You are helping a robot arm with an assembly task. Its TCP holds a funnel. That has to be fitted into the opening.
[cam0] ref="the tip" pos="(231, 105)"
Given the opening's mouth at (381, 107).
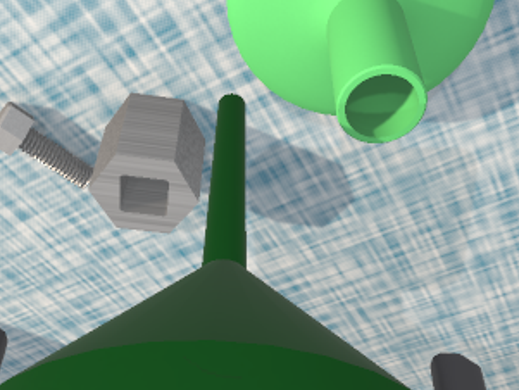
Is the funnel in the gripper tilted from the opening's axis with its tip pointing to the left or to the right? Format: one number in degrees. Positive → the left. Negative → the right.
1

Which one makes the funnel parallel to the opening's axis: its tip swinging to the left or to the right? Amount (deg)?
1 degree right

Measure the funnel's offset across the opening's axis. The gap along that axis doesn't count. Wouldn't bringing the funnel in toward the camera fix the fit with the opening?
No

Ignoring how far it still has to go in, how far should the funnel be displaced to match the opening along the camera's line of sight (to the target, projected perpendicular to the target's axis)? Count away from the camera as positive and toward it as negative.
+5.7 mm

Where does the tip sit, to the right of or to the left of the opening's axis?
left

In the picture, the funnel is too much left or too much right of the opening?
Too much left

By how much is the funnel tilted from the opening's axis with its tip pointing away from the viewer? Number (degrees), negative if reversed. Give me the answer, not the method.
0

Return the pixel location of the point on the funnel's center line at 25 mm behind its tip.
(227, 194)

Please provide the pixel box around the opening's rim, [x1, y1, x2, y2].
[345, 74, 418, 137]

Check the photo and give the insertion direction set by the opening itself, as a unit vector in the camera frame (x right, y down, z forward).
[0.01, -0.74, 0.67]

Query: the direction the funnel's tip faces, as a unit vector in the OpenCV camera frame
[0.00, -0.74, 0.68]

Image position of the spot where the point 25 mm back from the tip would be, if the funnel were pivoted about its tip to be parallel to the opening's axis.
(226, 195)

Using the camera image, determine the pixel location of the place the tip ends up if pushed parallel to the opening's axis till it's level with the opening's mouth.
(232, 95)

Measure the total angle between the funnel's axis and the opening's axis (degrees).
1
